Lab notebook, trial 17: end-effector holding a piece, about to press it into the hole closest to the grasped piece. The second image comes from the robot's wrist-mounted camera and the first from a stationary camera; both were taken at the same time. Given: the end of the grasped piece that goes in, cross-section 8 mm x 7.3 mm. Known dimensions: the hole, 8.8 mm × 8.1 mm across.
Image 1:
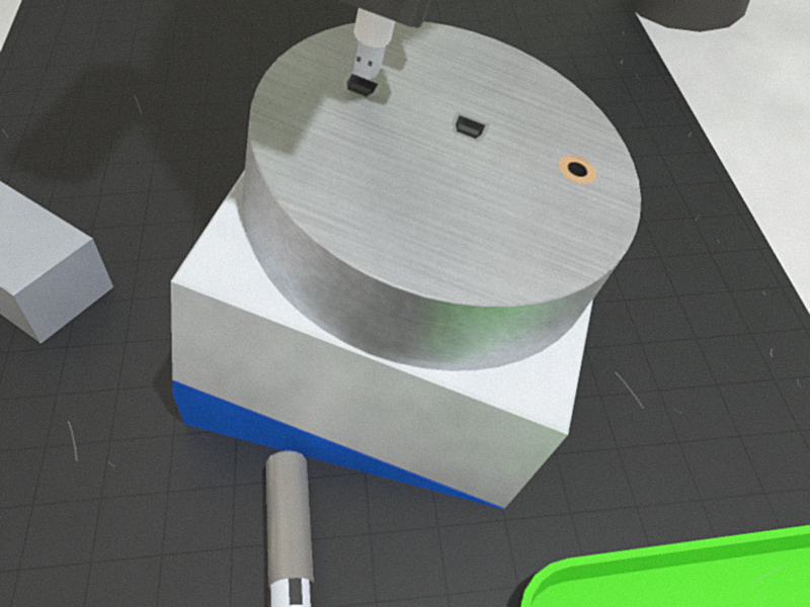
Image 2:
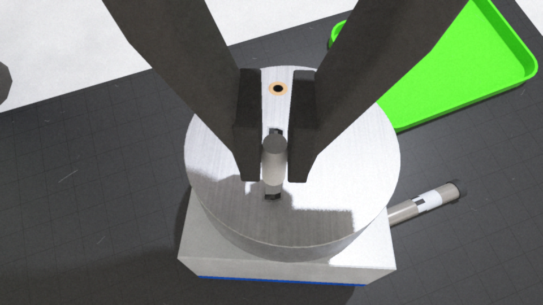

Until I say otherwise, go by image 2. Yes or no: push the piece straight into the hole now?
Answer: Yes. It's lined up and straight, so guide it straight in.
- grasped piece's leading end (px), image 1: (364, 70)
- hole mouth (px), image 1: (361, 85)
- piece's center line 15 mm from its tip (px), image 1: (374, 27)
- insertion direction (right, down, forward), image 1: [-0.22, 0.58, 0.78]
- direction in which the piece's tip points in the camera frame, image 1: [-0.22, 0.58, 0.78]
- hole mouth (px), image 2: (272, 191)
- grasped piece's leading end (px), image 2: (273, 186)
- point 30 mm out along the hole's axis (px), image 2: (274, 162)
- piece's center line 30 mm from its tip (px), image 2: (274, 154)
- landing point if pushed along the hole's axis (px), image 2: (272, 191)
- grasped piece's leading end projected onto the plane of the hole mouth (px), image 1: (361, 86)
